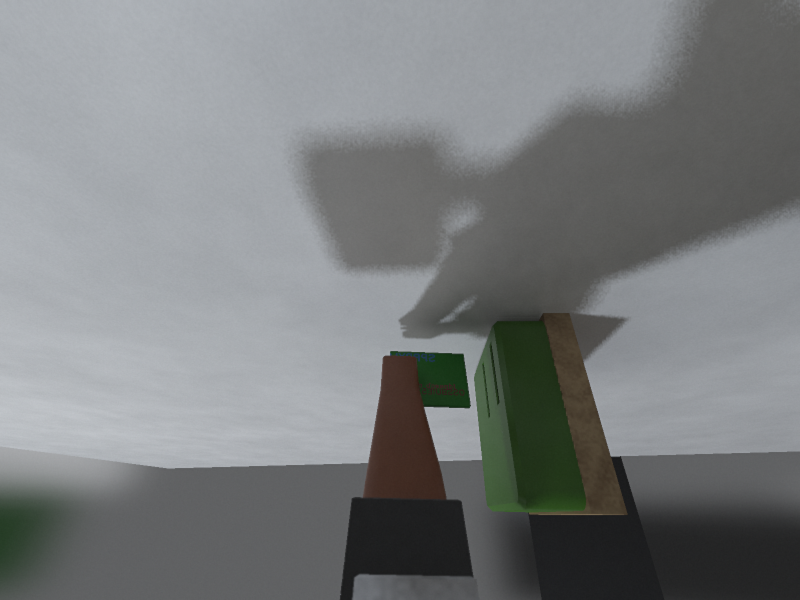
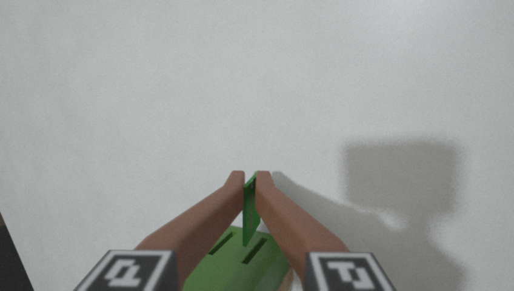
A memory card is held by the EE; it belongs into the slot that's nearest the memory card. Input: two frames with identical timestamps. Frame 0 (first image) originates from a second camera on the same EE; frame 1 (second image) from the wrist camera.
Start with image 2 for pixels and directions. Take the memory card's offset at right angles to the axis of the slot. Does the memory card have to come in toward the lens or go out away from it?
out
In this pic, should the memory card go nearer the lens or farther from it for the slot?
Farther
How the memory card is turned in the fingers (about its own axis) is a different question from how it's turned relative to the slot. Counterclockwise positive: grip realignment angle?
+17°
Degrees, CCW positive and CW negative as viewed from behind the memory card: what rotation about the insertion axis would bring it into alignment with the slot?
-10°
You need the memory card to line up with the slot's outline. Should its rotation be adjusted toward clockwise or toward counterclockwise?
It should be adjusted toward clockwise.
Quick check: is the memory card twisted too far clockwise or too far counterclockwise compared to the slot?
counterclockwise
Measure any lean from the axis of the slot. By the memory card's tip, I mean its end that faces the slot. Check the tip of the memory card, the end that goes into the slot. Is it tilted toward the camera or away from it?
Away from it
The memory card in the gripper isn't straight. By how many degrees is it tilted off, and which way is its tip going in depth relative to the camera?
3°, tip away from the camera
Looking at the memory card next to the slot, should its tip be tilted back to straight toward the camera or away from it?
Its tip should be tilted back toward the camera.
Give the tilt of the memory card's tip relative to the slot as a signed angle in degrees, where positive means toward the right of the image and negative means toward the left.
-5°
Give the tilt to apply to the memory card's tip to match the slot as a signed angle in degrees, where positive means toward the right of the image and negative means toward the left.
+5°
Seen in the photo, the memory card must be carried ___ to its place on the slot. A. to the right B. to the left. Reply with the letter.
A
